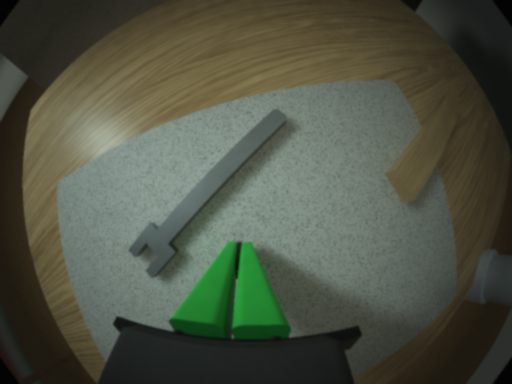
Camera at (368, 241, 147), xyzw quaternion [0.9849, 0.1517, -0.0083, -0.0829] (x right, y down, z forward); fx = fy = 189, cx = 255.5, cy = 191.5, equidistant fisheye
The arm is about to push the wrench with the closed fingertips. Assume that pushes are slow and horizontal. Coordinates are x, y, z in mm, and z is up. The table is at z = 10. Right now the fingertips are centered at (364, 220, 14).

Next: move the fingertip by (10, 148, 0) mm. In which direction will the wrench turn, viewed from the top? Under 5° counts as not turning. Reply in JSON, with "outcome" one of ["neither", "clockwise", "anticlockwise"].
{"outcome": "neither"}

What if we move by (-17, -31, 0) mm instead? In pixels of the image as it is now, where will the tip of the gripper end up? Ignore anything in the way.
(205, 279)
